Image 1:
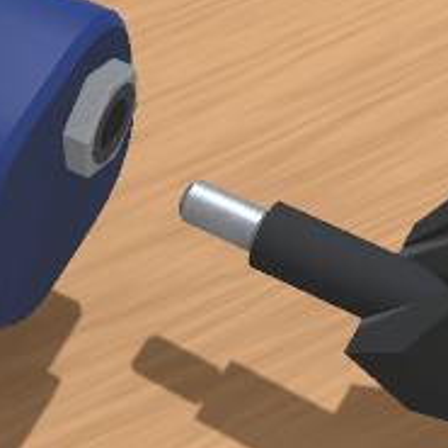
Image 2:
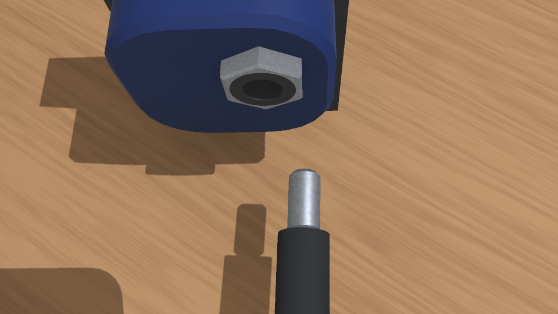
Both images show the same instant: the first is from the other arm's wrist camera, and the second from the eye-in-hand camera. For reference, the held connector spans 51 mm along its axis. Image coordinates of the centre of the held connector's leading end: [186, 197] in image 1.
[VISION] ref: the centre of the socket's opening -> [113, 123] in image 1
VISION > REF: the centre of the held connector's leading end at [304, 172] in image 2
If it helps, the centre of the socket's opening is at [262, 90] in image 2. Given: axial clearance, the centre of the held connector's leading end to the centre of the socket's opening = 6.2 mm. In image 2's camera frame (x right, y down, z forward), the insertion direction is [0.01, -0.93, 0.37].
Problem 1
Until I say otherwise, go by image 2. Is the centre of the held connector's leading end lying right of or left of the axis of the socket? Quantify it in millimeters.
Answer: 7 mm right
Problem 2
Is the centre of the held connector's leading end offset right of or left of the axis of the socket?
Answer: Right
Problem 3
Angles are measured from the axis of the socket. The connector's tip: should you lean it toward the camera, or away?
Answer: toward
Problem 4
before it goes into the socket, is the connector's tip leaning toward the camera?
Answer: no
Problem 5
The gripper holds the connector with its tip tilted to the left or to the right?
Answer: The tip is tilted to the right.
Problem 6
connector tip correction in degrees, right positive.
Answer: -2
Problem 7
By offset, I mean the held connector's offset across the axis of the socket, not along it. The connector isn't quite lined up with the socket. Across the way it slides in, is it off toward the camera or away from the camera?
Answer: away
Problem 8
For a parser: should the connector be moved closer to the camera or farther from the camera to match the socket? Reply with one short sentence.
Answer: It should be moved closer to the camera.
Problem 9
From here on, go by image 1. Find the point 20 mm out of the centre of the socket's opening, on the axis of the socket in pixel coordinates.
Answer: [274, 194]
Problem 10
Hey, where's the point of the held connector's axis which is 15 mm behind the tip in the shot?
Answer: [294, 247]
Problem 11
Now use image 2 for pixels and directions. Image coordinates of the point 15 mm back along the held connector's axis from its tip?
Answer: [303, 258]
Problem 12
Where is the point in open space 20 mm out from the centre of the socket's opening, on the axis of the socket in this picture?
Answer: [260, 224]
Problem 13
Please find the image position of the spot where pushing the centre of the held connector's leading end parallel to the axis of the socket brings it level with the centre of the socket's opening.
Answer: [304, 140]
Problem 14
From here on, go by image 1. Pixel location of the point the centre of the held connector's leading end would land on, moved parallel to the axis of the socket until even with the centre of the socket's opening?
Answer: [142, 178]
